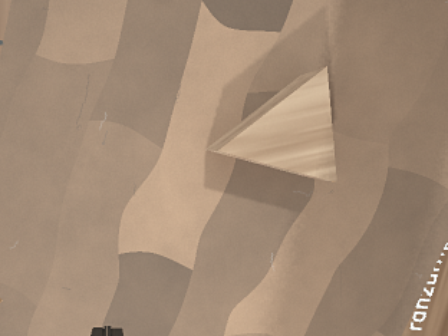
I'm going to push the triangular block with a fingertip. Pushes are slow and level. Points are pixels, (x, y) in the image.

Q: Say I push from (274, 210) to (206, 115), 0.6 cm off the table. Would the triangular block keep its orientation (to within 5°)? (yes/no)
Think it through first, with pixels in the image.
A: In the image, it goes mostly up.
The center of mass is at (282, 135). Projected to the push's height, it's at (275, 135).
The push's line passes left of the center of mass.
Pushing up, left of the center of mass, turns it clockwise.
Answer: no
